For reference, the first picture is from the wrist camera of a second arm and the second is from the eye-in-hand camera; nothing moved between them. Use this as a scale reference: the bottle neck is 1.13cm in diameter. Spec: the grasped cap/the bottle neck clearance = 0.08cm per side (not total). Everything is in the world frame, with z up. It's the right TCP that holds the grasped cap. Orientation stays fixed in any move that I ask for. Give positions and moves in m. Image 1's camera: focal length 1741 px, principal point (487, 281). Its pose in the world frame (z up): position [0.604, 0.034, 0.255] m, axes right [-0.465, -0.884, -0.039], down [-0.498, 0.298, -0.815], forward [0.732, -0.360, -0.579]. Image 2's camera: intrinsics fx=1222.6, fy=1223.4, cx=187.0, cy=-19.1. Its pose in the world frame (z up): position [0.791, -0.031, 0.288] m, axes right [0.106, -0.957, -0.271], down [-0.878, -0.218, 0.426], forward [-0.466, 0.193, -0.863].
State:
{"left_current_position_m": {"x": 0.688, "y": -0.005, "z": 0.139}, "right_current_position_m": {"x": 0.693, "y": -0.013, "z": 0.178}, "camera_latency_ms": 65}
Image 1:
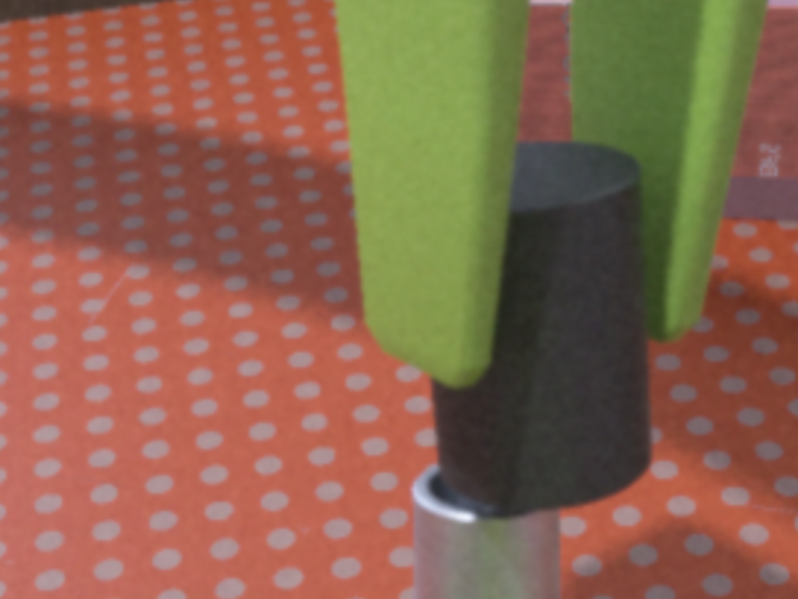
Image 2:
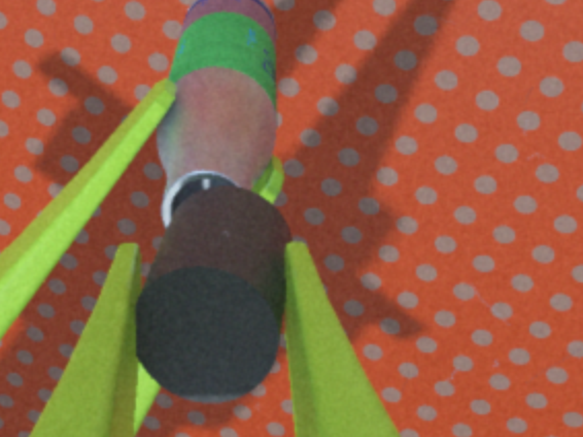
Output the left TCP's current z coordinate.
0.139 m

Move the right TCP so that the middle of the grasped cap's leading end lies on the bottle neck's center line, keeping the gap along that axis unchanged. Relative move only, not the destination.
{"x": 0.003, "y": 0.004, "z": 0.000}
